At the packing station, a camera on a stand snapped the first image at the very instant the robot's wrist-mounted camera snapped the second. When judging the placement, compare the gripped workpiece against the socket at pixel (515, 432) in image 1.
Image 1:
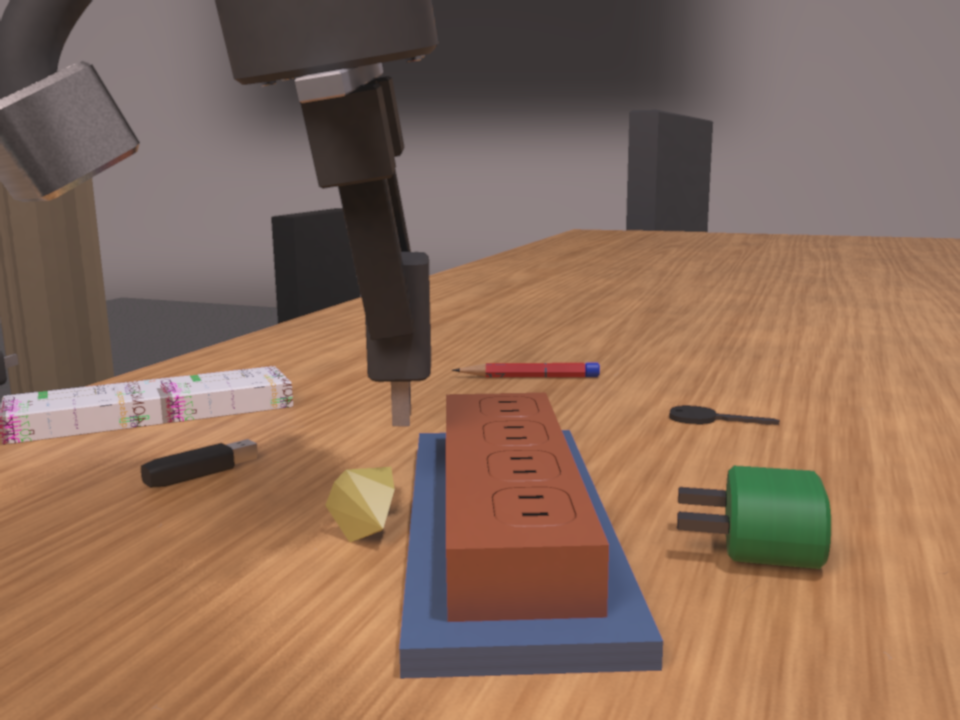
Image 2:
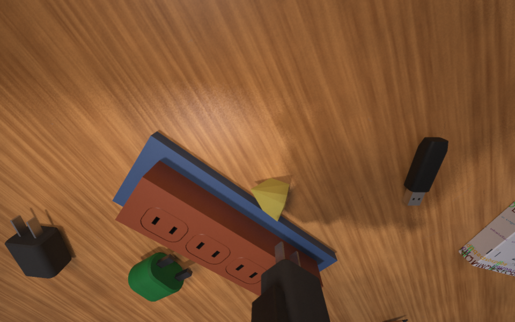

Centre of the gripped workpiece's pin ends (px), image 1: (402, 420)
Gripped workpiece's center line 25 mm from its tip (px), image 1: (399, 353)
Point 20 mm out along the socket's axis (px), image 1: (515, 379)
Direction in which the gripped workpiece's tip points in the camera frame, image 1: [0.01, 0.97, 0.23]
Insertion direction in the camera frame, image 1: [0.01, 0.97, 0.23]
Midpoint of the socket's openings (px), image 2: (246, 271)
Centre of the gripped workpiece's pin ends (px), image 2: (286, 248)
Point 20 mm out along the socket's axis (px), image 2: (244, 300)
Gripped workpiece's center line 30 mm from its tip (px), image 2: (292, 300)
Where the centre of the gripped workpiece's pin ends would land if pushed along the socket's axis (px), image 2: (285, 241)
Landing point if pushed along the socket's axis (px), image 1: (402, 434)
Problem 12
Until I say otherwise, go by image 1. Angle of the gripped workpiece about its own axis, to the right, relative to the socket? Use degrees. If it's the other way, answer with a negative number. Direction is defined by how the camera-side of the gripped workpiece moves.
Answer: 0
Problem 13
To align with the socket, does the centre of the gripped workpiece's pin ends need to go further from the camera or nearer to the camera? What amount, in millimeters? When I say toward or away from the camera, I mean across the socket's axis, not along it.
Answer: Further, 0.4 mm
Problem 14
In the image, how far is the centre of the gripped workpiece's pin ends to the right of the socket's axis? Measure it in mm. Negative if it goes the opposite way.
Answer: -41.2
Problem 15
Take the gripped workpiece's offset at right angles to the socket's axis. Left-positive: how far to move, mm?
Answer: -41.2 mm
